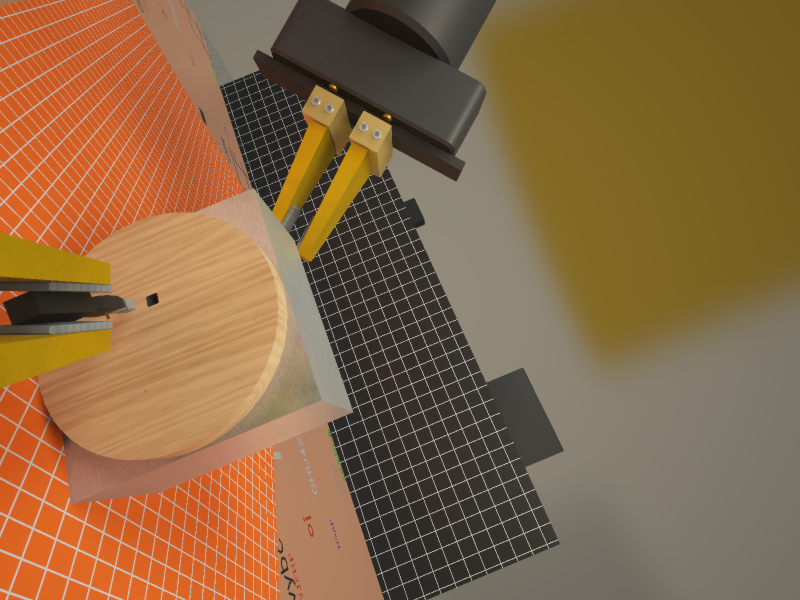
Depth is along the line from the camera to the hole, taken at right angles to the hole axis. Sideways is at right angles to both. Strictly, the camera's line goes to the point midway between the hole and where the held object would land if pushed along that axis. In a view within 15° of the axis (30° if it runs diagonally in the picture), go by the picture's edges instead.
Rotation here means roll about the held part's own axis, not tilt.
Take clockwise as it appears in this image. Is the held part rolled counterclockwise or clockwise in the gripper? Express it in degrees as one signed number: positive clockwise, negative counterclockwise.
-23
